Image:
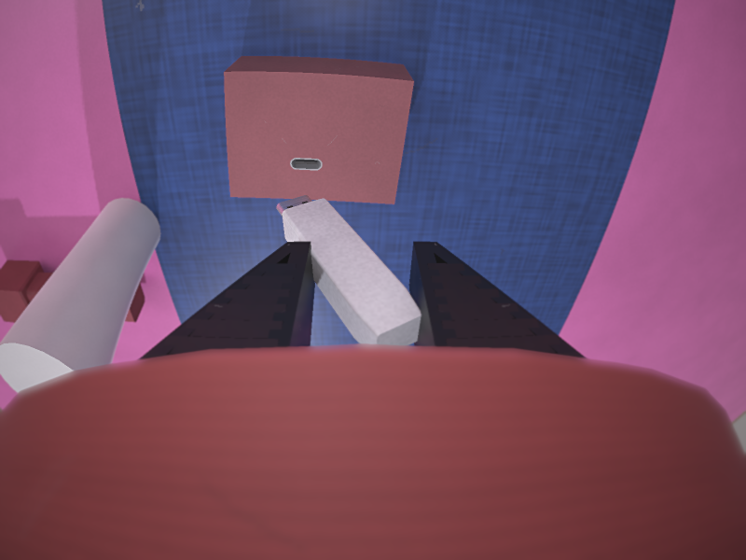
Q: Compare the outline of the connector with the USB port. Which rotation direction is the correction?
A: Clockwise
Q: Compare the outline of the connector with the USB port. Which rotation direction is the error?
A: Counterclockwise
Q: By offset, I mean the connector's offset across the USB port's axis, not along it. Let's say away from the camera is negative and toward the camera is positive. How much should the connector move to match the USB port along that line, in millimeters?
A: -4.5 mm
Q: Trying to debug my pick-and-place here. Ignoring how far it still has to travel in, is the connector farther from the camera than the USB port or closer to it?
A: Closer
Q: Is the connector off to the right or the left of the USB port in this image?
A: The left
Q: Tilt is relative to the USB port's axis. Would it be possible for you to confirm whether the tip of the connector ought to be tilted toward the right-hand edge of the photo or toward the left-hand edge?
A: It ought to be tilted toward the right-hand edge.
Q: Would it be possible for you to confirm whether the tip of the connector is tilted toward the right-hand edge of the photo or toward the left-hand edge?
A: It is tilted toward the left-hand edge.
